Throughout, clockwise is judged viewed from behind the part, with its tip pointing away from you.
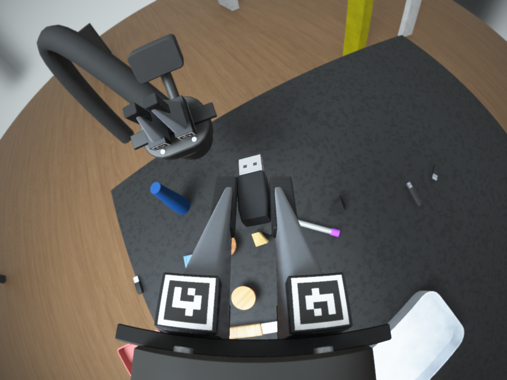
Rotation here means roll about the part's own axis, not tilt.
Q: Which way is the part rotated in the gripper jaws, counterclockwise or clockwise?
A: counterclockwise
